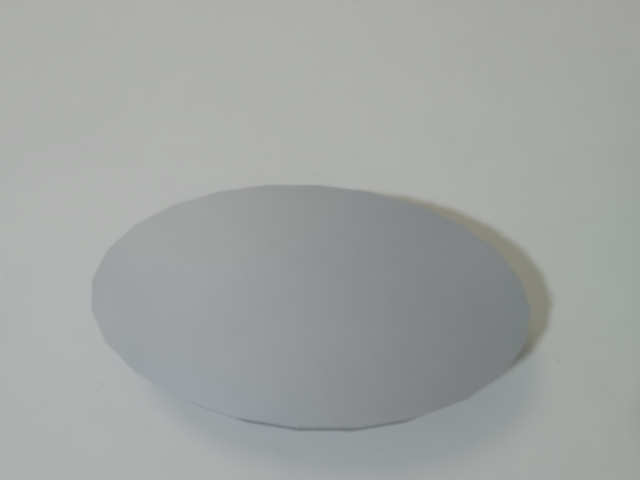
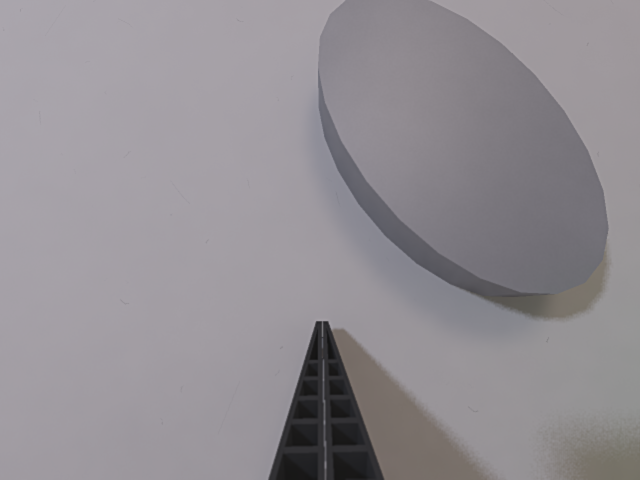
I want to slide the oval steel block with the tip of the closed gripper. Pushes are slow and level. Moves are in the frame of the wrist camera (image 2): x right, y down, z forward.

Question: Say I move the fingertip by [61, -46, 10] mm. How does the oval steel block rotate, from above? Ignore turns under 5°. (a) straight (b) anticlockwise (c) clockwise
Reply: b

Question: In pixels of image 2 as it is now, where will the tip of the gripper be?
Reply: [456, 228]
